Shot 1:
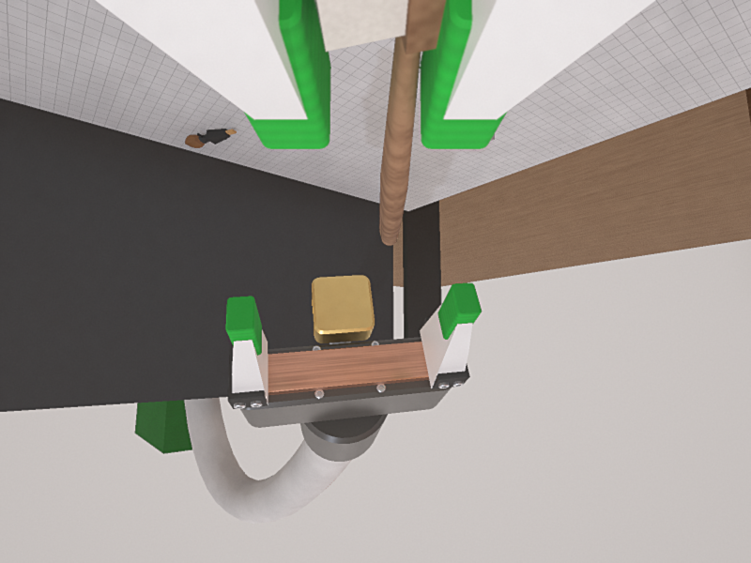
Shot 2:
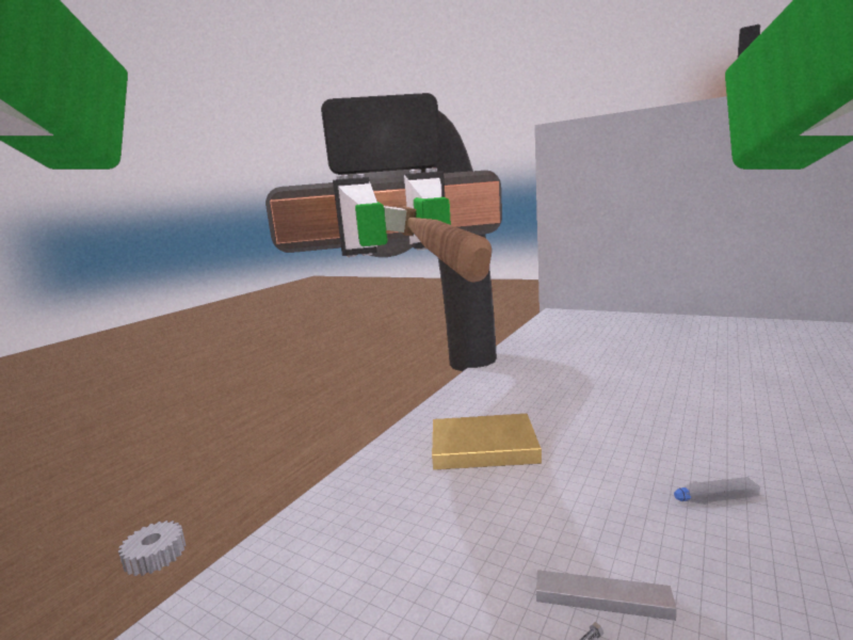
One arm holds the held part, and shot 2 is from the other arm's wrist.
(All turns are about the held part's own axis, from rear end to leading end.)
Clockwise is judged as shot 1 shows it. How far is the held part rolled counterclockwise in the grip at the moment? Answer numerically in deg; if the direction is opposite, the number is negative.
13

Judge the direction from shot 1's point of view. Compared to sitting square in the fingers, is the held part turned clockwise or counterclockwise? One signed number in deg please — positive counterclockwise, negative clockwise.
13
